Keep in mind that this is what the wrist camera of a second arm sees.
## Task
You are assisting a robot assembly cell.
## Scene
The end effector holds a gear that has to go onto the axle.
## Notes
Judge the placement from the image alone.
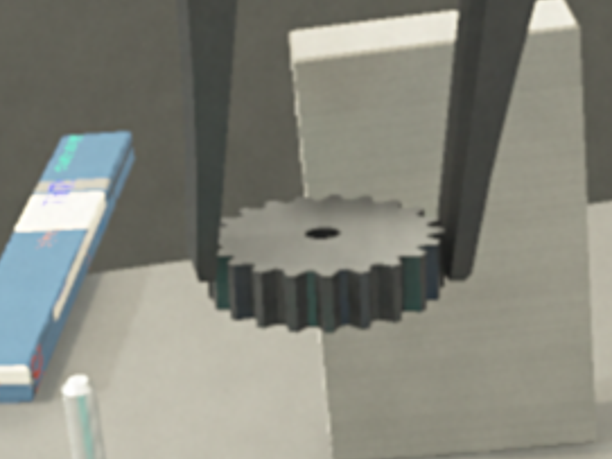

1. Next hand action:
Swing the gear's top 3 degrees to the left and 3 degrees toward the viewer, pivoting on its bottom. Shift the gear 40.6 mm to the left and 16.2 mm toward the viewer. Then slide it straight on.
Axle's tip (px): (77,380)
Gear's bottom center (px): (324,288)
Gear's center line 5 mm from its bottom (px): (323,259)
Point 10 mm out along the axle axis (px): (69,323)
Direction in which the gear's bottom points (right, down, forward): [0.12, 0.93, 0.36]
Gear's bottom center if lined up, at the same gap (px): (75,362)
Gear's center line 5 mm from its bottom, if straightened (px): (322,260)
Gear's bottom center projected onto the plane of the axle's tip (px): (326,306)
